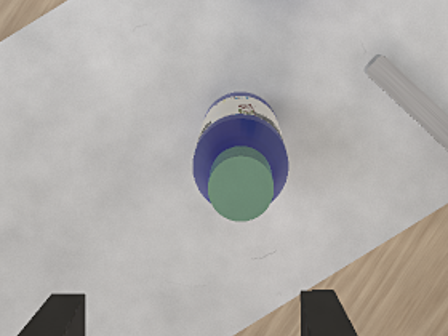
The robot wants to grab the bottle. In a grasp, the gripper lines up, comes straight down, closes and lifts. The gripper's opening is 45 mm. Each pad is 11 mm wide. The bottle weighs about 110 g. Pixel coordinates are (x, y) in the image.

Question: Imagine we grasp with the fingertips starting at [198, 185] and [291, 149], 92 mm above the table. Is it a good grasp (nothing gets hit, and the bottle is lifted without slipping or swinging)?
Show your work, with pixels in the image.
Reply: Way in: clear.
The fingers overlap it by 18 mm from their tips.
Width at the pads: 28 mm
Once gripped, the pads press on it head-on.
Weight: about 110 g
Center of mass: [240, 150], 3 mm horizontally from the middle of where it's gripped
The pads can hold that.
Answer: Yes
